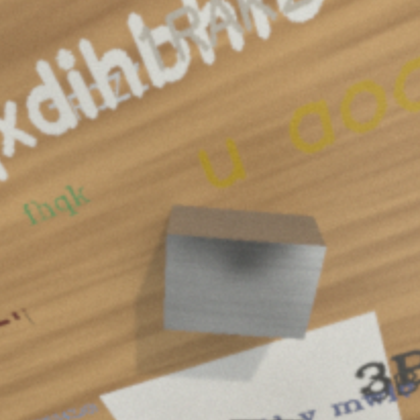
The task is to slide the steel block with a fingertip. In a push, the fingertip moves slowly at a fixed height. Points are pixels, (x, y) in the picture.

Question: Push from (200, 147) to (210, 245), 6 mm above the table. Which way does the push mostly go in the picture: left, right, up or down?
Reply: down

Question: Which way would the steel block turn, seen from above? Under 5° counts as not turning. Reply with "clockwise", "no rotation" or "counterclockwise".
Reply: counterclockwise
